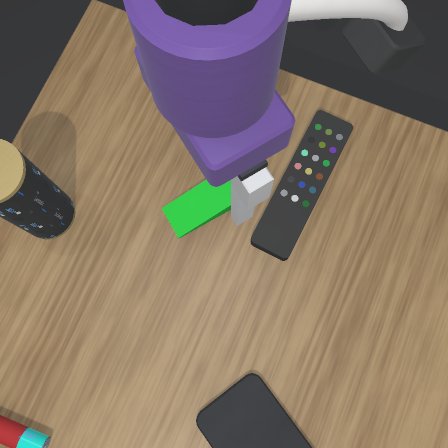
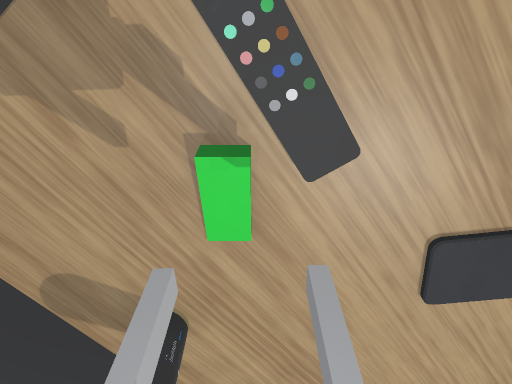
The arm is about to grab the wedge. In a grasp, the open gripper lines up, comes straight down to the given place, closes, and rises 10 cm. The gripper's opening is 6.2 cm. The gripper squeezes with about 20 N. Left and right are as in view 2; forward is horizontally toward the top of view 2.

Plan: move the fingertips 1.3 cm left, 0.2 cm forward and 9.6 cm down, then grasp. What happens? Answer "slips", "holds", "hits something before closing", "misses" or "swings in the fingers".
holds

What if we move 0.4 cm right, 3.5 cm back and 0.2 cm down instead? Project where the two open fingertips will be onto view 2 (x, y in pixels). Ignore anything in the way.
[191, 325] and [307, 323]

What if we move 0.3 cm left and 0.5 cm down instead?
[173, 272] and [299, 269]
